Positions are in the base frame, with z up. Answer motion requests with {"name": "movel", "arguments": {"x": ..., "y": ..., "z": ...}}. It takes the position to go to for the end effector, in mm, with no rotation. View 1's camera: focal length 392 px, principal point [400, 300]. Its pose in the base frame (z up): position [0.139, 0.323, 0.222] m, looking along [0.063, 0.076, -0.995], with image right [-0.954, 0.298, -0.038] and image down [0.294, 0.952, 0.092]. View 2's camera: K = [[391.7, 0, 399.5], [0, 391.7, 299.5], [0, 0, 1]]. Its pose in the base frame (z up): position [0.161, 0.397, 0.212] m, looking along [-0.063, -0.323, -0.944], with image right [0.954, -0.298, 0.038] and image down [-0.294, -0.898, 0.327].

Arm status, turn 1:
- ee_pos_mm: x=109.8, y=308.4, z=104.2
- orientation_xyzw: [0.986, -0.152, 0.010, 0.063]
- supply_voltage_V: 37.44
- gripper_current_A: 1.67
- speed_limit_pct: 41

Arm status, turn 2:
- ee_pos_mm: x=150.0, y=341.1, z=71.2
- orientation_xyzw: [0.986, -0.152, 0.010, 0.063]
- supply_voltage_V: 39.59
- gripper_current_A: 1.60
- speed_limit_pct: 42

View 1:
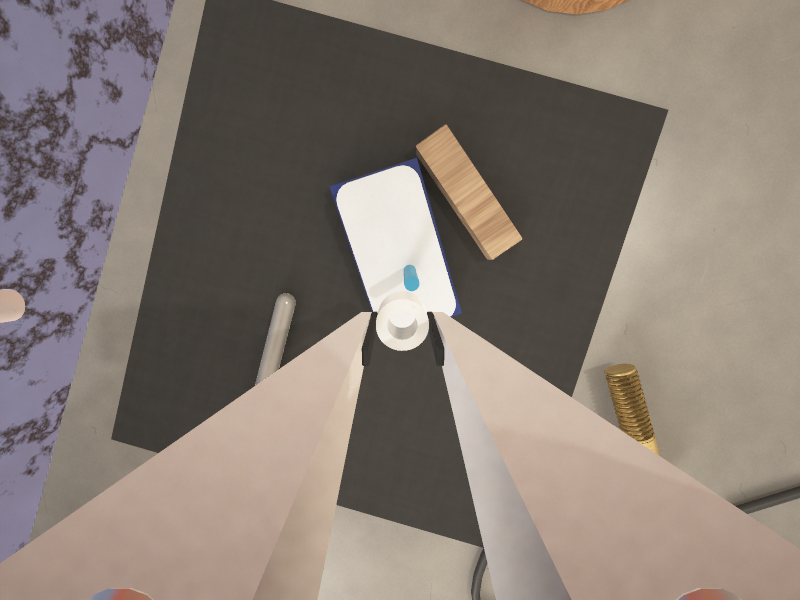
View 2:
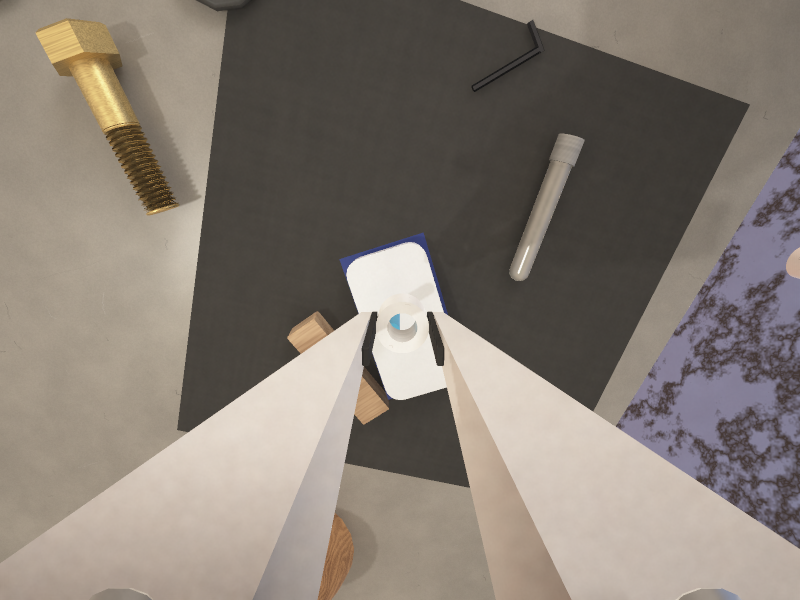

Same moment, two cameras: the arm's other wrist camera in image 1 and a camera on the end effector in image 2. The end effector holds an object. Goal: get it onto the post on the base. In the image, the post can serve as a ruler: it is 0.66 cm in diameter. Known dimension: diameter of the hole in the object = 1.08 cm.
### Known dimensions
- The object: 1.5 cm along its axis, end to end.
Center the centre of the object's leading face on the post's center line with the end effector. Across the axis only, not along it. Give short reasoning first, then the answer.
Now at x=150.0, y=341.1, z=71.2
Move by x=-7.0, y=-8.1, z=1.0
x: 150.0 - 7.0 = 143.0
y: 341.1 - 8.1 = 333.0
z: 71.2 + 1.0 = 72.2
Answer: {"name": "movel", "arguments": {"x": 143.0, "y": 333.0, "z": 72.2}}
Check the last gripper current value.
1.60 A
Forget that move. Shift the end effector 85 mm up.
{"name": "movel", "arguments": {"x": 150.0, "y": 341.1, "z": 156.2}}
